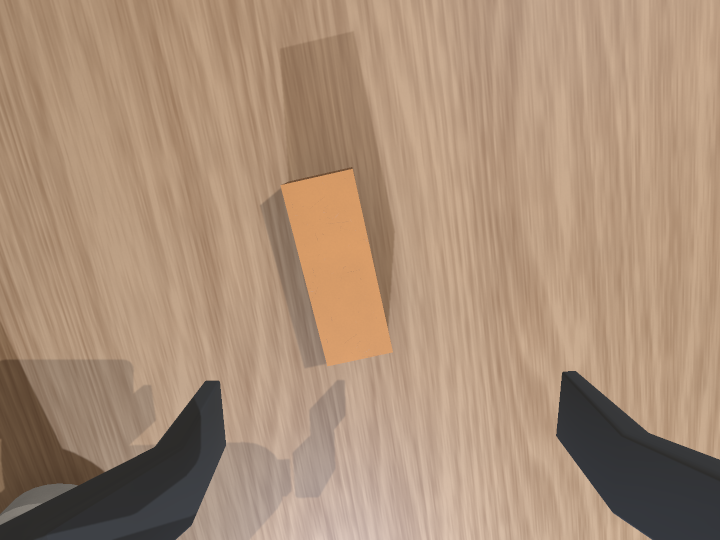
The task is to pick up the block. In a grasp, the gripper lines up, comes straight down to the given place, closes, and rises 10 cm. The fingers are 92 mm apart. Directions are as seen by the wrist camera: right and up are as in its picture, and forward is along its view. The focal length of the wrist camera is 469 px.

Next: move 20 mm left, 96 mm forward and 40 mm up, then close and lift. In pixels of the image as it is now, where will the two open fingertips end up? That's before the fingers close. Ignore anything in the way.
[240, 269] and [432, 265]

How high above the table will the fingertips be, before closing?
37 mm

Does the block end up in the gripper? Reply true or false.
false

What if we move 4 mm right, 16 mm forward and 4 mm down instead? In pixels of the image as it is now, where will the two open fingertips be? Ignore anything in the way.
[251, 412] and [548, 404]

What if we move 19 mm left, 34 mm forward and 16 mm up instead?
[197, 338] and [464, 331]

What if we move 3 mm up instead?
[223, 403] and [558, 395]

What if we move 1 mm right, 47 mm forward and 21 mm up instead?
[261, 320] and [507, 314]
